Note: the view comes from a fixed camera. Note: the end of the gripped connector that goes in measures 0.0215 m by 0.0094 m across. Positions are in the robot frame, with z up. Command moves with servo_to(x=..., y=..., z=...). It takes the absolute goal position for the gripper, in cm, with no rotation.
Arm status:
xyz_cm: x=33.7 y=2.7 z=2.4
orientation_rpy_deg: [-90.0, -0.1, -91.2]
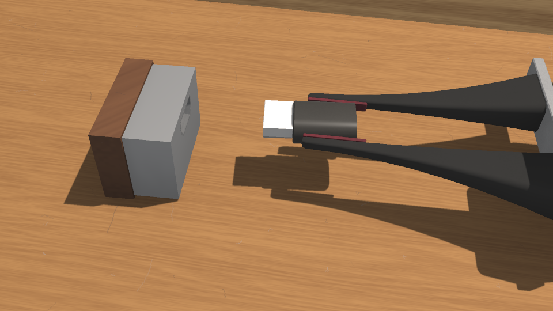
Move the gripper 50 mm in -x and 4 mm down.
servo_to(x=28.7, y=2.7, z=2.0)
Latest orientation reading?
[-90.0, -0.1, -91.2]
